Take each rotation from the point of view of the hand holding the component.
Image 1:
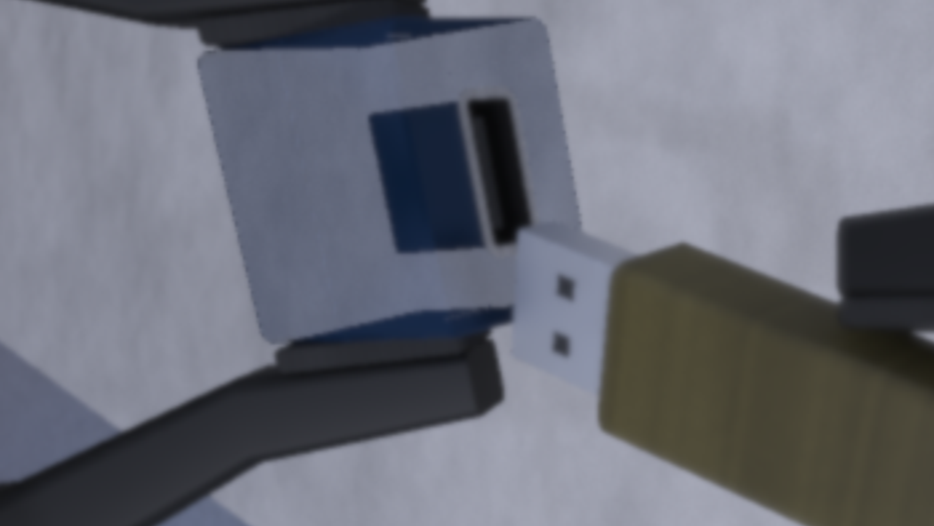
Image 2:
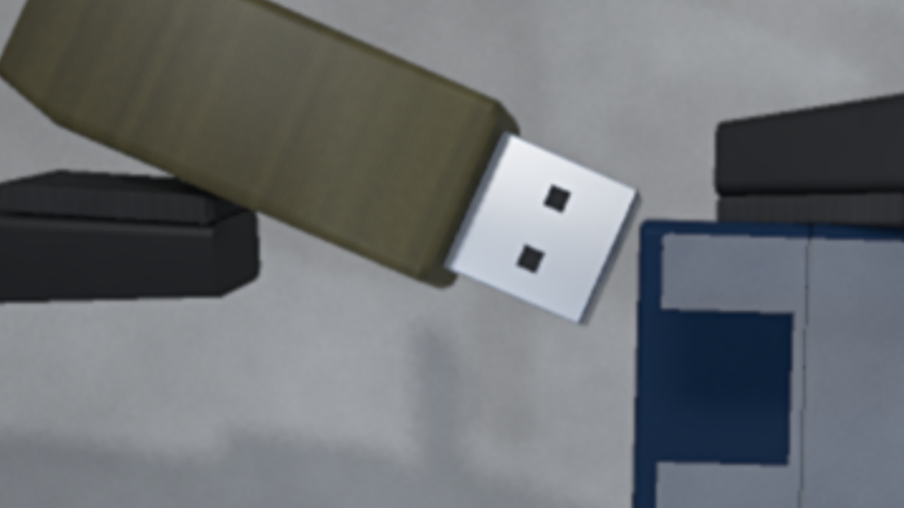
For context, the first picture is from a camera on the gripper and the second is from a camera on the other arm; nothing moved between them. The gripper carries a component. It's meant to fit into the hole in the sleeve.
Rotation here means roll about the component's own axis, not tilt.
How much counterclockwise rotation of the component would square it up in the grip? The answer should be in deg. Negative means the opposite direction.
-18
